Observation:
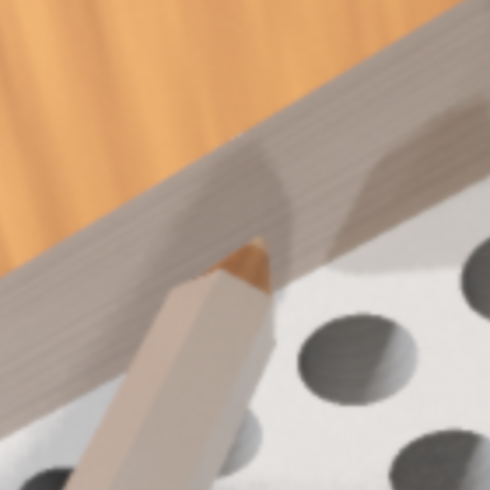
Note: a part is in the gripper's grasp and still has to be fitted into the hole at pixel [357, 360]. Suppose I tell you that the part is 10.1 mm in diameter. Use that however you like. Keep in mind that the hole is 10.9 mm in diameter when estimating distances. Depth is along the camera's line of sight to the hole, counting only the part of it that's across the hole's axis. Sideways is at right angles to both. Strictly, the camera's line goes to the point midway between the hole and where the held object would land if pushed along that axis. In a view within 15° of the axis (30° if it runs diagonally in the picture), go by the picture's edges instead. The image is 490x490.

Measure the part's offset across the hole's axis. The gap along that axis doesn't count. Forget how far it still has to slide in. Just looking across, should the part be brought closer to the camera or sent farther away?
farther away

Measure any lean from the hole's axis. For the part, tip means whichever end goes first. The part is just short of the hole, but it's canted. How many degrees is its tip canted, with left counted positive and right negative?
-18°

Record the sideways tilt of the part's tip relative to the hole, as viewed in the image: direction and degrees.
Right, 18°
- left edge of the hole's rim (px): (297, 370)
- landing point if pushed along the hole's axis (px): (260, 239)
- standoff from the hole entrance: 0.3 mm
